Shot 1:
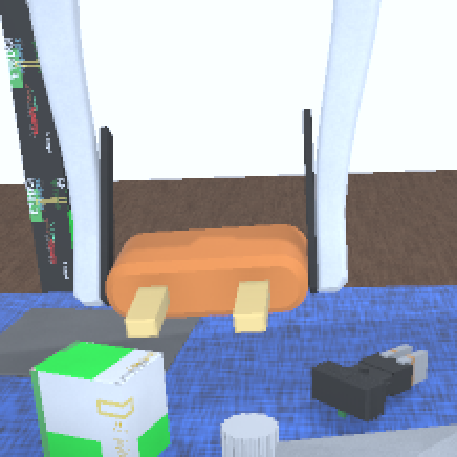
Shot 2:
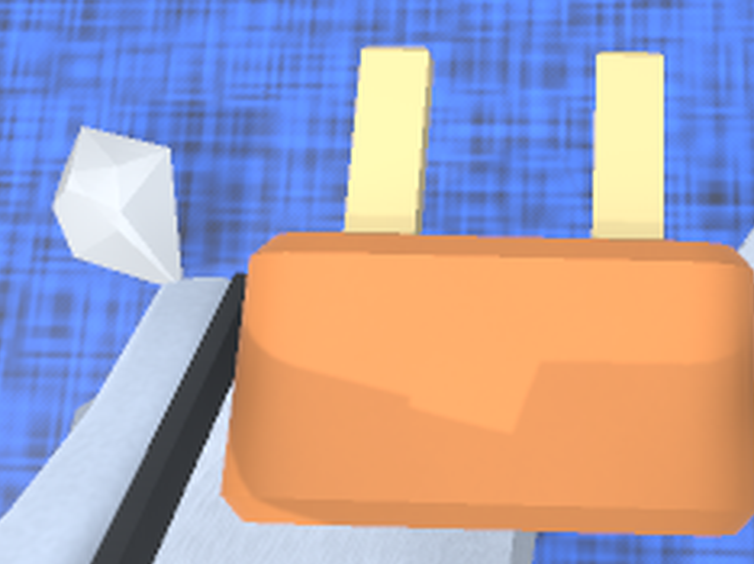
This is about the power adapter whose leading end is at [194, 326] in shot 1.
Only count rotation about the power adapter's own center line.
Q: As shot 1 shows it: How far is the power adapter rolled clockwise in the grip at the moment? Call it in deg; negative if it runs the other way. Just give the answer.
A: 0.2
